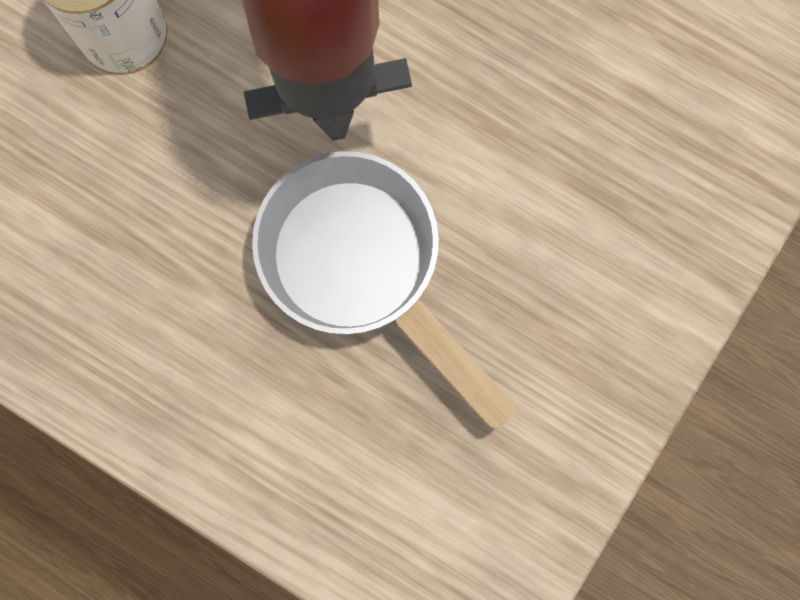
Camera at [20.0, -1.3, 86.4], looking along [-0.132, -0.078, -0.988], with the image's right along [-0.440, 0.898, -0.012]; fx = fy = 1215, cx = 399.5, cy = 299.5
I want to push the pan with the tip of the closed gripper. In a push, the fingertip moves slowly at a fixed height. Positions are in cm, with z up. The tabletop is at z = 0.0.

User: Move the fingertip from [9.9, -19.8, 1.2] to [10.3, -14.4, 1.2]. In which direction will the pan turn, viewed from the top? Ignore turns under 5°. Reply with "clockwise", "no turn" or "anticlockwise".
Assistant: anticlockwise
